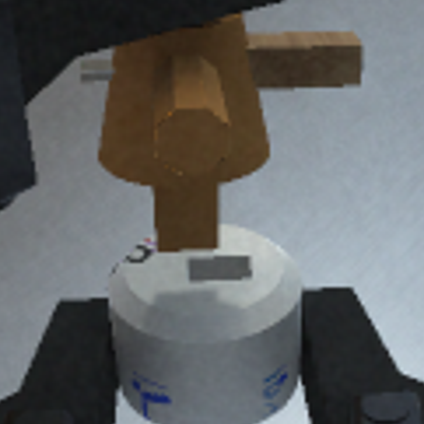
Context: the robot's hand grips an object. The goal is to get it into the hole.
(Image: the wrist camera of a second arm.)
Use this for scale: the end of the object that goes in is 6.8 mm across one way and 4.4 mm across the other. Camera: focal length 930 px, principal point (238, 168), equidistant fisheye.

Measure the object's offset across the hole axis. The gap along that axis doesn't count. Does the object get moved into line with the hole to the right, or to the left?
right
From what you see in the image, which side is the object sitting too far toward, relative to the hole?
The left
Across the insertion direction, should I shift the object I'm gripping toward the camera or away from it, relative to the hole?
I should shift it away from the camera.
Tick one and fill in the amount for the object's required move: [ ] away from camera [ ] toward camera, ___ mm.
Away from camera, 2 mm
